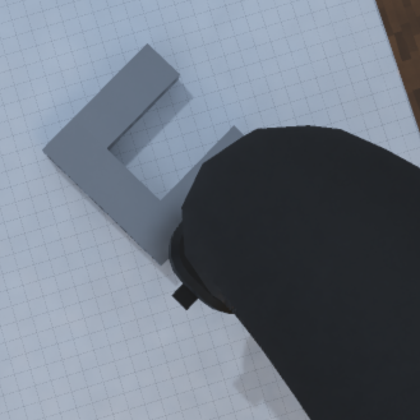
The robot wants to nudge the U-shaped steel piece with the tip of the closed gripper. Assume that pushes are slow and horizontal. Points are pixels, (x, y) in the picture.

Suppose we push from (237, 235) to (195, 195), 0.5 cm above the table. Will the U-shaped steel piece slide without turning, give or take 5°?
Yes.
